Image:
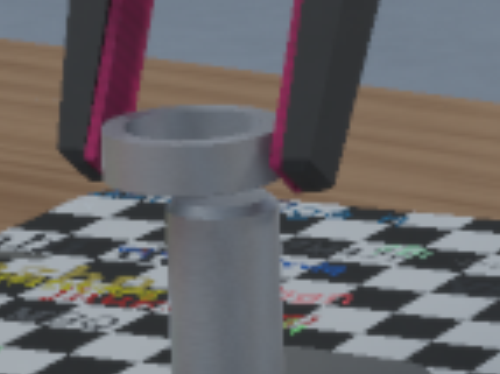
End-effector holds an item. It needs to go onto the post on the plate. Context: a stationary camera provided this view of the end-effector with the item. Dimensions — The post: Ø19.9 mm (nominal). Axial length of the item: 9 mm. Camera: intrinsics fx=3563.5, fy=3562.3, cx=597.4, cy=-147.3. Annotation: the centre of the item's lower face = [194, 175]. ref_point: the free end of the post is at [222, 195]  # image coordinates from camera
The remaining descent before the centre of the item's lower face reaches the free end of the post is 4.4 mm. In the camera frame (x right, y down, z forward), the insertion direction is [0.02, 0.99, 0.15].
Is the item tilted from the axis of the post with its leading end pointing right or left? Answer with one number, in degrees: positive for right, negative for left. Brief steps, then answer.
Leading end at [194, 175]
10 mm back along its center line: [192, 119]
If it were straight, that would be at [192, 119]
The difference has a component of 0.0 px right
At about 5.78 px/mm, that's 0.0 / 5.78 = 0.0 mm
Its tail end leans asin(0.0 / 10) = 0° that way
So: 0
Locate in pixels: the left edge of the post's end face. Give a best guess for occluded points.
[174, 197]
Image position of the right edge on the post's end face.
[269, 193]
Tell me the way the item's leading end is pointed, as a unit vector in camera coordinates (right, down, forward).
[0.02, 0.99, 0.15]
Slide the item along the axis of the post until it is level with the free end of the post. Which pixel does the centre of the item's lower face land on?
[195, 200]
